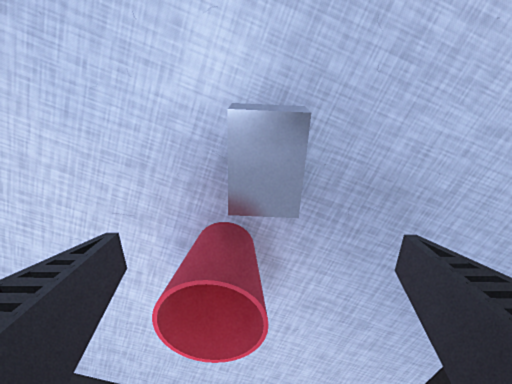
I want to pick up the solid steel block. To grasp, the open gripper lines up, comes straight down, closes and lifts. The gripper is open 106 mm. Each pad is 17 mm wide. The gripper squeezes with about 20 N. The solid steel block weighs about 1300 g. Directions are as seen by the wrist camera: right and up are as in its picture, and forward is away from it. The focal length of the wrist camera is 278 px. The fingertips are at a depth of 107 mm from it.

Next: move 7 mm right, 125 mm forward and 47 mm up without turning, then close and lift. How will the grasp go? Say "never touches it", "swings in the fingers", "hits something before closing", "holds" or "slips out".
holds

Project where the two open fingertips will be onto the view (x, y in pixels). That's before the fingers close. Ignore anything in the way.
[203, 162] and [330, 163]

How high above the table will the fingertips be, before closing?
14 mm
